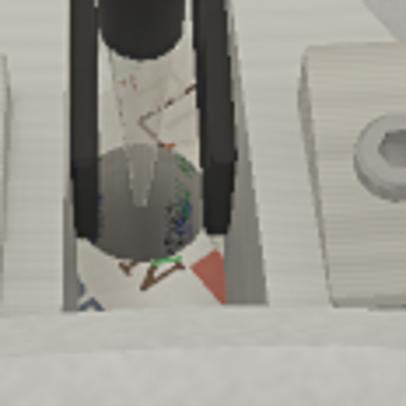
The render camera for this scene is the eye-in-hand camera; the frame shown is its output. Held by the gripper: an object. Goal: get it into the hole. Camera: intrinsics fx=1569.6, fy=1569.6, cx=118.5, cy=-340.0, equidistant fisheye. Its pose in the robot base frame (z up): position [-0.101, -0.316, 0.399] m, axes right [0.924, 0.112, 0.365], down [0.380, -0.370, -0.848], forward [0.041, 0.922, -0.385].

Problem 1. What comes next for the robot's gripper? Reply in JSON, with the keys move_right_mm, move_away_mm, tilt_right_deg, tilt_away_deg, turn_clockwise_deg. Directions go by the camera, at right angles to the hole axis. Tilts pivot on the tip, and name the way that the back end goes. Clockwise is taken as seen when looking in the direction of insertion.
{"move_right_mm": 0.0, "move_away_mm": 0.0, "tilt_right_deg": 0, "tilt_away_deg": 0, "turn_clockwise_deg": 0}

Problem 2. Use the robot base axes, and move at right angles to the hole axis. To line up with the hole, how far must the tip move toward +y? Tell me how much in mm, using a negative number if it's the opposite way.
0

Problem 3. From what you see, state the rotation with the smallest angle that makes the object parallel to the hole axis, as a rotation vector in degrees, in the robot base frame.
[0, 0, 0]

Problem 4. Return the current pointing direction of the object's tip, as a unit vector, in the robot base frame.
[0.32, 0.34, -0.88]

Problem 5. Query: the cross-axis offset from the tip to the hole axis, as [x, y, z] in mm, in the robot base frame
[0.0, 0.0, 0.0]

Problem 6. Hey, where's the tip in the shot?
(140, 201)

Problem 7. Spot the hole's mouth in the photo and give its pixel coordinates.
(140, 201)

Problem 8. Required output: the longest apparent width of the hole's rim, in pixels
137 px

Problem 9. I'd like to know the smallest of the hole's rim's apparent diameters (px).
118 px

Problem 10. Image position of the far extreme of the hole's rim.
(141, 143)

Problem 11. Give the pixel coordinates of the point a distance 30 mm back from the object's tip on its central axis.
(141, 37)

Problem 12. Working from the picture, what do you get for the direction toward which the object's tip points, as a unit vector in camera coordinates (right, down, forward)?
[0.01, 0.74, 0.67]

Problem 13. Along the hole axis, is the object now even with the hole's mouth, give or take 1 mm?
Yes

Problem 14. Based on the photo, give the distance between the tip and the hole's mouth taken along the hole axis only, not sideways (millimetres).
0 mm

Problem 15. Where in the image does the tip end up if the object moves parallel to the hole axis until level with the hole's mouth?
(140, 201)

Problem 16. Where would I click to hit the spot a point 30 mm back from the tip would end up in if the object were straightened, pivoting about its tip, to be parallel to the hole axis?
(141, 37)
